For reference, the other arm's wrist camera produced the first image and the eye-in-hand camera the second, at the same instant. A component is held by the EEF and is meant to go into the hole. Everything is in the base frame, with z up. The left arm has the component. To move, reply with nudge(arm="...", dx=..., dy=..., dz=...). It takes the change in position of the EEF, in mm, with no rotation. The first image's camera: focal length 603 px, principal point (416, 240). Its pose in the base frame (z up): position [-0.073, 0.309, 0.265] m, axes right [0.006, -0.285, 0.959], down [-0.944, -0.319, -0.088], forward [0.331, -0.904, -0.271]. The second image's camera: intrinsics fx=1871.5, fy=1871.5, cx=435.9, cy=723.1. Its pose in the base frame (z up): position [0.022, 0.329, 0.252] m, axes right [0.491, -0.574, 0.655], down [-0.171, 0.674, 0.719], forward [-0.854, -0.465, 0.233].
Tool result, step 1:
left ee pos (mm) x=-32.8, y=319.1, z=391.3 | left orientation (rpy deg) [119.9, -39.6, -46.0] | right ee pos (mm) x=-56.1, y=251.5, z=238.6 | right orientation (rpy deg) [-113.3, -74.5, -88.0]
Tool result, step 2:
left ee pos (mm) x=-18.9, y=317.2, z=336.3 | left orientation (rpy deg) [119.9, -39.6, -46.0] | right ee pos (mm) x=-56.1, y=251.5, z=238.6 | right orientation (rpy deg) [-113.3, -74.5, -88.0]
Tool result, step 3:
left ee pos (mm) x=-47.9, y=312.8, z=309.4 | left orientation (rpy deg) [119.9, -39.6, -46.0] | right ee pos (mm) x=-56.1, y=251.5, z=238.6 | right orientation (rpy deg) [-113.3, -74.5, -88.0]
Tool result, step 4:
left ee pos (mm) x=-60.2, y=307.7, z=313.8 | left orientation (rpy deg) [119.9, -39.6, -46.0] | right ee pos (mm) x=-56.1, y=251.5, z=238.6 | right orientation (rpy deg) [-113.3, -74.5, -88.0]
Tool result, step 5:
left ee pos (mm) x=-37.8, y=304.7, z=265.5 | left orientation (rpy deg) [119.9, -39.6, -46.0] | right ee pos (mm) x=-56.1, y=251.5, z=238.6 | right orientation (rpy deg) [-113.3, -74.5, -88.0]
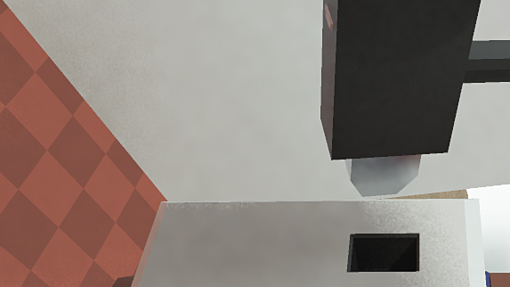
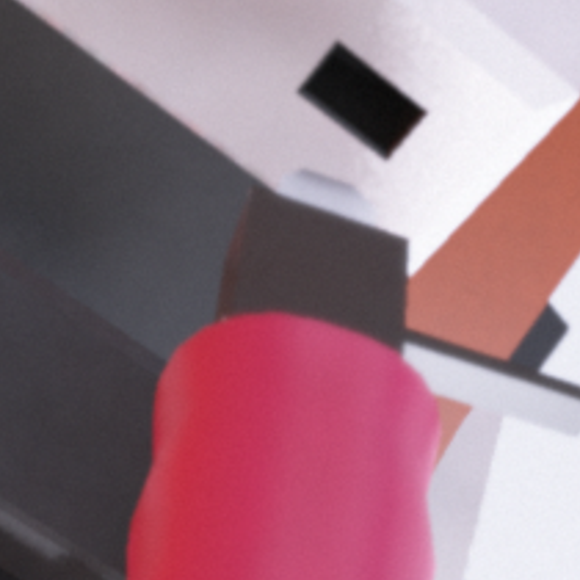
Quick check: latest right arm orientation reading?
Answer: [-113.3, -74.5, -88.0]

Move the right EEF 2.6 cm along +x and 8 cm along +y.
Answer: nudge(arm="right", dx=26.0, dy=80.0, dz=0.0)

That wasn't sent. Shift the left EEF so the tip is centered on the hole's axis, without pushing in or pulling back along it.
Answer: nudge(arm="left", dx=0.1, dy=-0.1, dz=0.0)
